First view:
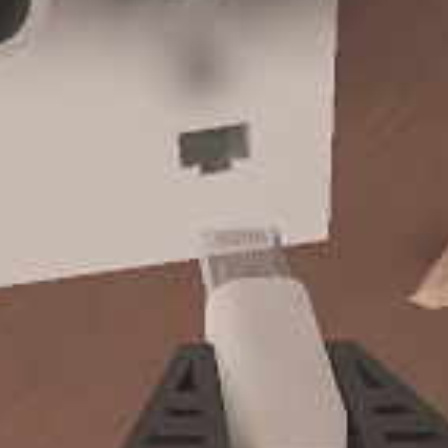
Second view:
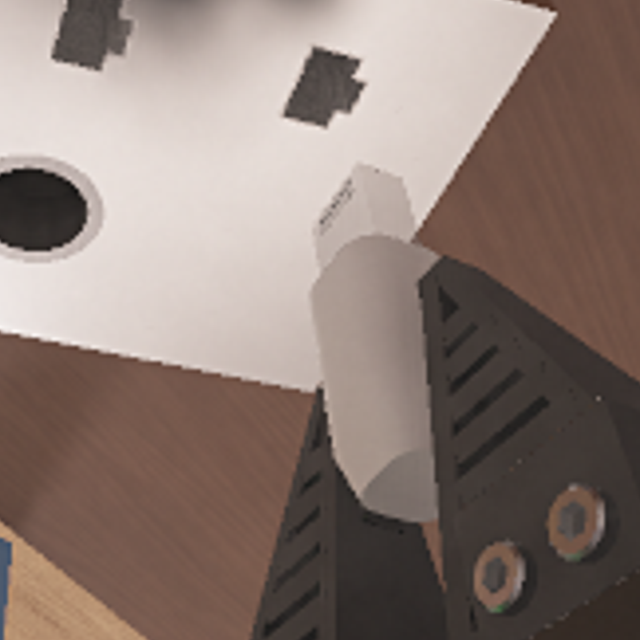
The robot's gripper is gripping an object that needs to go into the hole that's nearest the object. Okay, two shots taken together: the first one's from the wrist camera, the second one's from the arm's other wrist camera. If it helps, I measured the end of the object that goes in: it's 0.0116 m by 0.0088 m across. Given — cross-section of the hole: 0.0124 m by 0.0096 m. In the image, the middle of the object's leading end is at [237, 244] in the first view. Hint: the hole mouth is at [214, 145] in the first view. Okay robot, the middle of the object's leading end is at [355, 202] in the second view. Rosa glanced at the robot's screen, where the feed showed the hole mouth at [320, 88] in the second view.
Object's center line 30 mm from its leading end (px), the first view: [273, 386]
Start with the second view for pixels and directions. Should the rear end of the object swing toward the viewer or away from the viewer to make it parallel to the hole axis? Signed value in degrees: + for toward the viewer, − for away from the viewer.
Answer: -1.1
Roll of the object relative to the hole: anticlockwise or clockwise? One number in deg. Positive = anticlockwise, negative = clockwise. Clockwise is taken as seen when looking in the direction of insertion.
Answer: -6.7
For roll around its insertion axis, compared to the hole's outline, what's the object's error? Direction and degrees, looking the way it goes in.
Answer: Clockwise 6.7°
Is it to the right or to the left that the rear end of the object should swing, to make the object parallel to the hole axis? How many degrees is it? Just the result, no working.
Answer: Left, 0.7°
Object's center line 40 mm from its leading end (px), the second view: [412, 447]
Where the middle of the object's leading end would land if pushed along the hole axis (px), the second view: [332, 89]
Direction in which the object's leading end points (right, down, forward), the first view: [-0.03, -0.72, 0.70]
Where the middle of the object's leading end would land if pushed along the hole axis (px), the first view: [217, 152]
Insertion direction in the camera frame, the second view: [0.00, -0.72, 0.70]
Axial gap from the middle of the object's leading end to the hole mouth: 25.3 mm
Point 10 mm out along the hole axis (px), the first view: [221, 179]
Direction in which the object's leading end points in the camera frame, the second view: [-0.01, -0.70, 0.71]
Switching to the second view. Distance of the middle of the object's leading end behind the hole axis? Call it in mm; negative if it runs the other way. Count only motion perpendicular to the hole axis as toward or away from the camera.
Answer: 0.6
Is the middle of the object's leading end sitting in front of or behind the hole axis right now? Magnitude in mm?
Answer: Behind, 0.6 mm
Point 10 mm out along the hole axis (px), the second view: [328, 130]
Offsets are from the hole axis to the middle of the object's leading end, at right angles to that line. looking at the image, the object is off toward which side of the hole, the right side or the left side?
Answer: the right side
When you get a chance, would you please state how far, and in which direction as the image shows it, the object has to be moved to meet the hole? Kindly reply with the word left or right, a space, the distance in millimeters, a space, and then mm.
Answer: left 1.6 mm
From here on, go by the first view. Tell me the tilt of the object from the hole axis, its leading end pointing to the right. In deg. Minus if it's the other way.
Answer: -1.3
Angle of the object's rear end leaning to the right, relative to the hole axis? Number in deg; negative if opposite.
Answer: 1.3
